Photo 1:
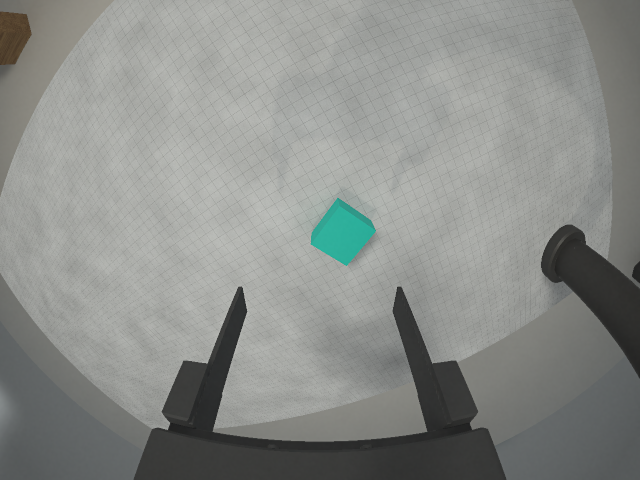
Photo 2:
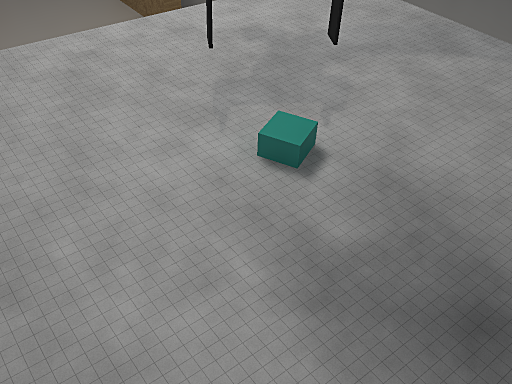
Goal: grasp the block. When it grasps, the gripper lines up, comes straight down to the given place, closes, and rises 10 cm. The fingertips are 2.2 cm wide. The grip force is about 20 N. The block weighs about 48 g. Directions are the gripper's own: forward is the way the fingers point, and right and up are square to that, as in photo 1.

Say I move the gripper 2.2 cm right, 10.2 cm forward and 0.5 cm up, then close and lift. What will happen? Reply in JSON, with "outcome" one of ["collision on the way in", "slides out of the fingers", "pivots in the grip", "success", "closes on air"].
{"outcome": "success"}

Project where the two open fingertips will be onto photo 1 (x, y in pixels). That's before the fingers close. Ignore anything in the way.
(291, 231) and (392, 231)
